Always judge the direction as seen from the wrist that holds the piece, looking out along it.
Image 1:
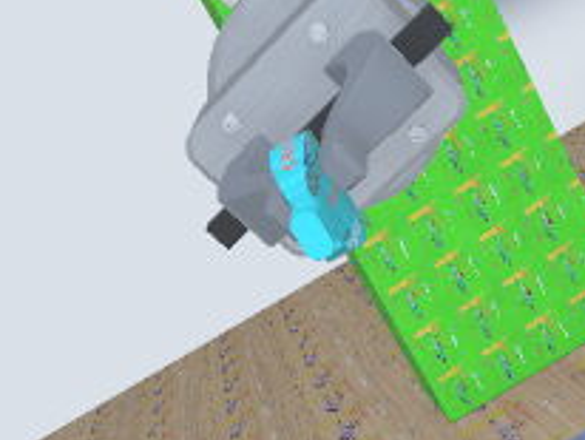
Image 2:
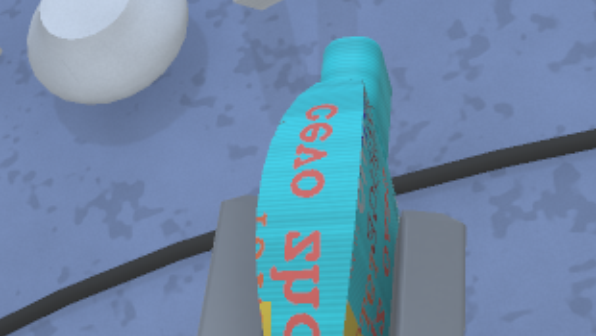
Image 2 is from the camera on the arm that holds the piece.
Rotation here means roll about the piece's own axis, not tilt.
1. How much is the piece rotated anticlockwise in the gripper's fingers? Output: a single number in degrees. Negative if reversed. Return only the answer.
15
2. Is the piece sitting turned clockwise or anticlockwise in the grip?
Anticlockwise
